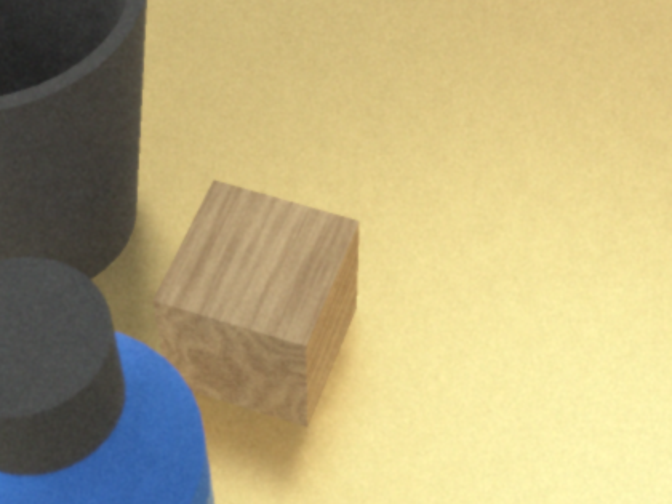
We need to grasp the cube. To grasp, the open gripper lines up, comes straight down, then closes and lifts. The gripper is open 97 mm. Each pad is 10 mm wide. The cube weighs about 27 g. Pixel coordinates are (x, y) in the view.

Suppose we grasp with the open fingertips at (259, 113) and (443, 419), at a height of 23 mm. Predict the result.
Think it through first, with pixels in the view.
Way in: clear.
The fingers overlap it by 12 mm from their tips.
They meet a corner or a slope.
That's too steep for friction to hold.
Answer: It slips out as the fingers close.
